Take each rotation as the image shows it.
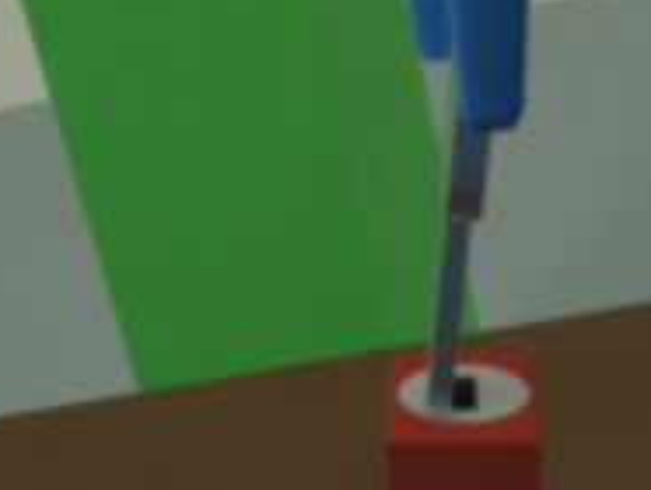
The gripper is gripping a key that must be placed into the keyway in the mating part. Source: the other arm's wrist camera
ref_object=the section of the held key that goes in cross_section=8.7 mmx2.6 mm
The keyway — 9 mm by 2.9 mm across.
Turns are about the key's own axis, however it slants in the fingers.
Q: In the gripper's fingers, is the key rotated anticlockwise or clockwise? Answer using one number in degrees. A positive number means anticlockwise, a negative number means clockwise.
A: -8
